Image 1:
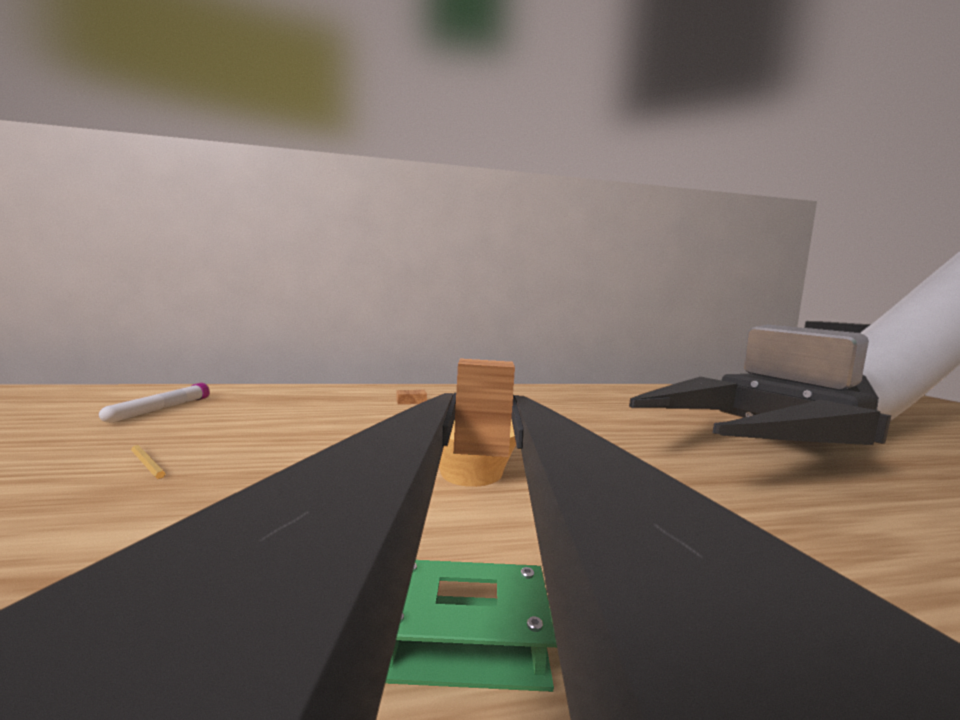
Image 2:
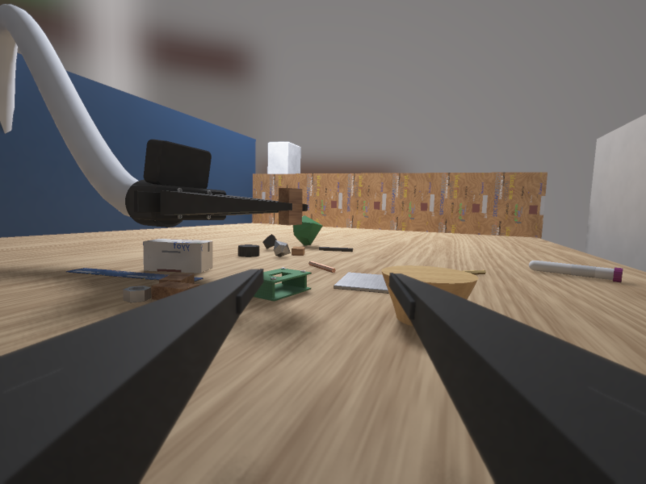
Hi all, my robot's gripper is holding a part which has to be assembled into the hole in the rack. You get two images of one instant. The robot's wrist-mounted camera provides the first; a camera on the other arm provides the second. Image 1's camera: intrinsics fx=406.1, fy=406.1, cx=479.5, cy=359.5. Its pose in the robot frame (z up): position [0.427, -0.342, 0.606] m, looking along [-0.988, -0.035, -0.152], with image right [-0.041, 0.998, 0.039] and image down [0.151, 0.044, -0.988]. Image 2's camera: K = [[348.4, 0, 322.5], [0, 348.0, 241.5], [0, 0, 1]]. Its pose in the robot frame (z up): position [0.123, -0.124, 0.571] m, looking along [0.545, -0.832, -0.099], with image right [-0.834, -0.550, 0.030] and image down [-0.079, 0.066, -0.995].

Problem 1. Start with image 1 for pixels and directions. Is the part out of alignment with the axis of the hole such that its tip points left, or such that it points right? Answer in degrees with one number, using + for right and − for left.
-1
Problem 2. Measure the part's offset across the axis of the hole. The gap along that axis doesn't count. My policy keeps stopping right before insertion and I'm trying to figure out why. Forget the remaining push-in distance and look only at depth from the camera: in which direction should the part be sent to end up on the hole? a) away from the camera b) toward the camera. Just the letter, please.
b
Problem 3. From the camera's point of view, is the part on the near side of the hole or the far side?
The far side.
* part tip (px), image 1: (481, 449)
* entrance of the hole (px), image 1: (467, 591)
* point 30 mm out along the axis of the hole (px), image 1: (470, 502)
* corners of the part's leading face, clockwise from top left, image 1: (455, 442), (506, 445), (508, 457), (453, 453)
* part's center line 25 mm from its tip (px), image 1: (485, 374)
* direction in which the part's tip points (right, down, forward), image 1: [-0.06, 0.99, 0.15]
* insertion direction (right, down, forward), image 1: [-0.04, 0.99, 0.15]
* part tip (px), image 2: (290, 224)
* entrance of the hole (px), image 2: (280, 274)
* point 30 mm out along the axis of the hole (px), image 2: (281, 238)
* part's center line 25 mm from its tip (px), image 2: (290, 193)
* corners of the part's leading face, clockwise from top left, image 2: (278, 224), (291, 223), (302, 224), (289, 225)
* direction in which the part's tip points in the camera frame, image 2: [-0.02, 0.99, 0.12]
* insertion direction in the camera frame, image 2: [-0.03, 0.99, 0.10]
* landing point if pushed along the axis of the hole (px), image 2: (289, 276)
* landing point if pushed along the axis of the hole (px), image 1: (476, 567)
